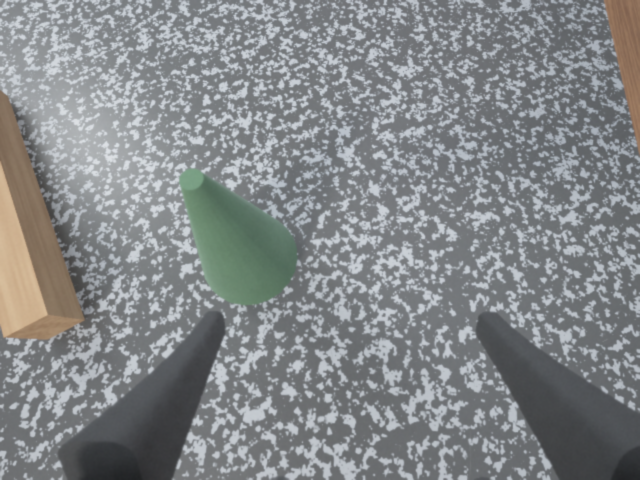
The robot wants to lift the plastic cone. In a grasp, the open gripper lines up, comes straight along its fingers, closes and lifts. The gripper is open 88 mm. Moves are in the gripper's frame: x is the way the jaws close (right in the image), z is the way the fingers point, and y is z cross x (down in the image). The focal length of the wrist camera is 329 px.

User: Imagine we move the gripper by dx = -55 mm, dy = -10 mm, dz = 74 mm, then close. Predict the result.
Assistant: It's held firmly, and lifts cleanly.

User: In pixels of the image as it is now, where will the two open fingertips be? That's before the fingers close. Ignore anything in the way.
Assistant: (159, 227) and (319, 227)

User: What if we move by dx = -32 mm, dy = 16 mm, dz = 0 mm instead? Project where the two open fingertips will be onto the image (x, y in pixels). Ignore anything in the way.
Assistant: (142, 360) and (380, 360)

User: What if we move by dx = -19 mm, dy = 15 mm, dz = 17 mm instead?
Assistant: (194, 329) and (406, 329)
